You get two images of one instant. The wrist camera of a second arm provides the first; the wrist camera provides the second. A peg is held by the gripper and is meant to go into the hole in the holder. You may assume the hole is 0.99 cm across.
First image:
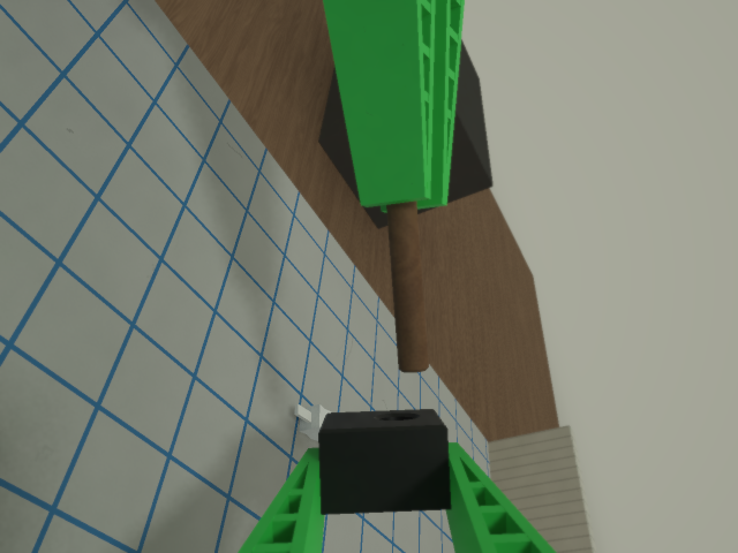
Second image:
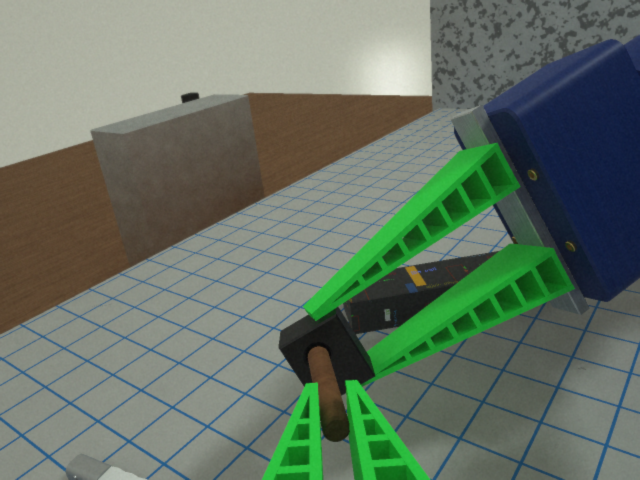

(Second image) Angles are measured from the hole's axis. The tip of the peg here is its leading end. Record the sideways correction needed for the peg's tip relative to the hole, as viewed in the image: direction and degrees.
Right, 4°

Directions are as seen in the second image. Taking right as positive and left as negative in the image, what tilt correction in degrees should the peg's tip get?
4°

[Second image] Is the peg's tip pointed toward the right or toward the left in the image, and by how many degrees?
Toward the left, 4°

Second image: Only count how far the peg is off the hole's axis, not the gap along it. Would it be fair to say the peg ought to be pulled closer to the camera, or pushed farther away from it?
pushed

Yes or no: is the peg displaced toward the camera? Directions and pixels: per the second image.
Yes
